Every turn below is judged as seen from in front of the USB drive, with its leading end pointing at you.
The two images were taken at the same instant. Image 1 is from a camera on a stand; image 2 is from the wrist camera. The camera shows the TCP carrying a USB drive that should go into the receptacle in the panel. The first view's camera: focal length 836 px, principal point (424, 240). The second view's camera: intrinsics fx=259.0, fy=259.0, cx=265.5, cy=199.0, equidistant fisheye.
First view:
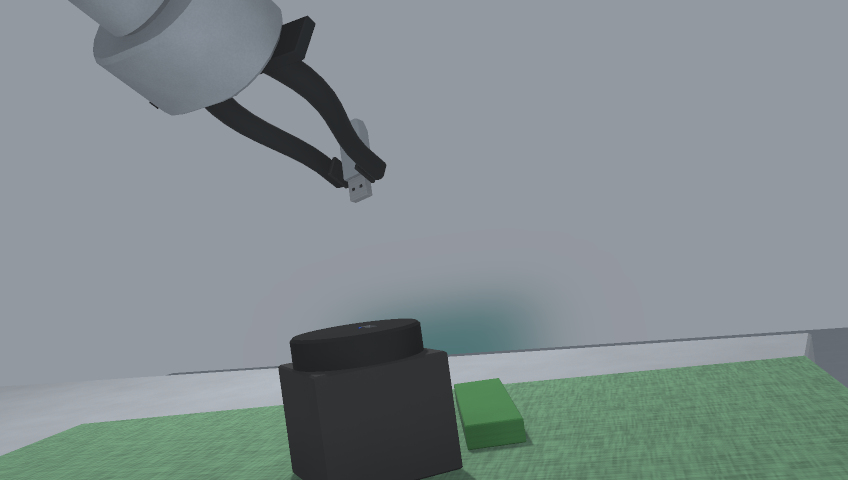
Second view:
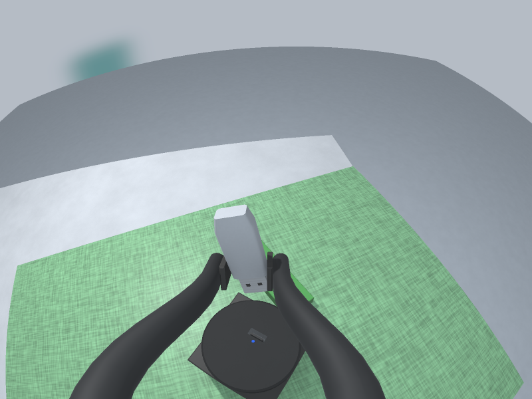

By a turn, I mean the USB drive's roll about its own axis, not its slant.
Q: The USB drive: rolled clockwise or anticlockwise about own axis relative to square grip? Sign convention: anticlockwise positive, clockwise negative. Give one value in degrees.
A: 1
